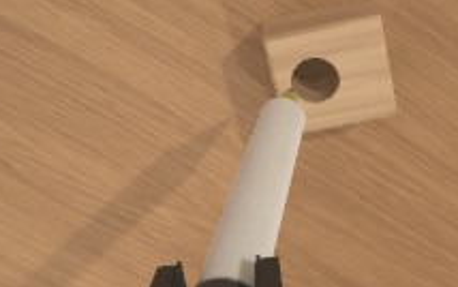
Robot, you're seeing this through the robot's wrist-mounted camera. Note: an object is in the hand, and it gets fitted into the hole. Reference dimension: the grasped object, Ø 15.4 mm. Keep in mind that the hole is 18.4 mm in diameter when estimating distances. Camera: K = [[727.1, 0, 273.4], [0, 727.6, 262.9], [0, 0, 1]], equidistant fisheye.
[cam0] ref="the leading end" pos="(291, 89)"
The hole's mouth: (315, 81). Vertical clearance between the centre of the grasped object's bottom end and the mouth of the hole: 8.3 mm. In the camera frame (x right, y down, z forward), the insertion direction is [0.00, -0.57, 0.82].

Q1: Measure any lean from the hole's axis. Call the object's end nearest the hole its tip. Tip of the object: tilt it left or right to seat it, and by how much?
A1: Left by 8°
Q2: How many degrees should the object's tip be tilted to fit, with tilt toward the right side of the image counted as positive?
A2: -8°
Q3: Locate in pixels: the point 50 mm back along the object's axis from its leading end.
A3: (272, 149)
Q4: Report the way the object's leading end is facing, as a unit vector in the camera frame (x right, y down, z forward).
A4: [0.14, -0.58, 0.80]
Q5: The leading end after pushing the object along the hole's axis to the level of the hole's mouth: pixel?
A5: (290, 81)
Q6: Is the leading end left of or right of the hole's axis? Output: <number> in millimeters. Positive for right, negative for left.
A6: -9.3
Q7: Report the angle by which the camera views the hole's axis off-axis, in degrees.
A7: 21°
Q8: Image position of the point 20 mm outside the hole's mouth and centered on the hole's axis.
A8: (317, 100)
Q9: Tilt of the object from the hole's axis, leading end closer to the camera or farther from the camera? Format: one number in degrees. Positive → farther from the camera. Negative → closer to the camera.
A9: 0
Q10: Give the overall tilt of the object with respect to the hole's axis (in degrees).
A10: 8°
